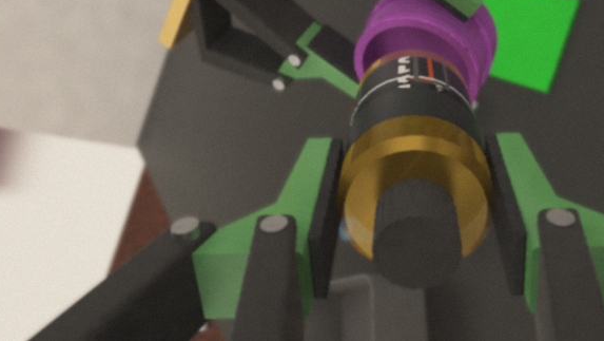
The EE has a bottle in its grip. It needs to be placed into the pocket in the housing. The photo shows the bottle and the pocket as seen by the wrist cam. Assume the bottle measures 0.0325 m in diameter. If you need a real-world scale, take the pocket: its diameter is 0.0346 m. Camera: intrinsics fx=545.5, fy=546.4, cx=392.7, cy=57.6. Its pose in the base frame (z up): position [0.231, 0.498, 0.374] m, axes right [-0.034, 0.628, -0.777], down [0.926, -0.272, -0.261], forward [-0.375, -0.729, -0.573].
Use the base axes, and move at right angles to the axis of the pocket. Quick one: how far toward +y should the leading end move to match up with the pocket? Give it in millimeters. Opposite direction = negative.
-2
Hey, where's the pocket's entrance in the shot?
(414, 74)
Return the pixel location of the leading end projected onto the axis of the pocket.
(403, 96)
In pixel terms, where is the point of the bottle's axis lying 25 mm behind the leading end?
(413, 141)
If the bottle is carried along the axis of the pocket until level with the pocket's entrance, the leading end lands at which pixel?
(422, 76)
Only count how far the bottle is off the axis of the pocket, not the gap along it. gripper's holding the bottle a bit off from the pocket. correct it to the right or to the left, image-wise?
to the left
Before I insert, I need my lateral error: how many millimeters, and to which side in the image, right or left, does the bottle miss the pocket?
3 mm, right
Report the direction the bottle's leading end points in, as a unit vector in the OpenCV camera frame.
[0.02, -0.35, 0.94]
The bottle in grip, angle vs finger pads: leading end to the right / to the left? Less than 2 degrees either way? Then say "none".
none
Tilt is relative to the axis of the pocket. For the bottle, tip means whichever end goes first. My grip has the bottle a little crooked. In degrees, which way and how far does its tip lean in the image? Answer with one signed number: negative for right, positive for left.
11°
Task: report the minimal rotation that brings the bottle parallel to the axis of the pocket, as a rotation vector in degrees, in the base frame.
[13, 1, -20]
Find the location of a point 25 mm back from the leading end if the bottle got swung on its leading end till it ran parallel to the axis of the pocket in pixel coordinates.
(383, 159)
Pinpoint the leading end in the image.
(412, 99)
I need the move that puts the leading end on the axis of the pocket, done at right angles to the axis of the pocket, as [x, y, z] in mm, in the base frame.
[-0.8, -1.8, 1.9]
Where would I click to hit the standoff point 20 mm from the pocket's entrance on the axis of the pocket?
(393, 115)
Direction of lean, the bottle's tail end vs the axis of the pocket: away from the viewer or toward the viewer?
Toward
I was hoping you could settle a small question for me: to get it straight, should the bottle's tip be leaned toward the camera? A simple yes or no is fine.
Yes
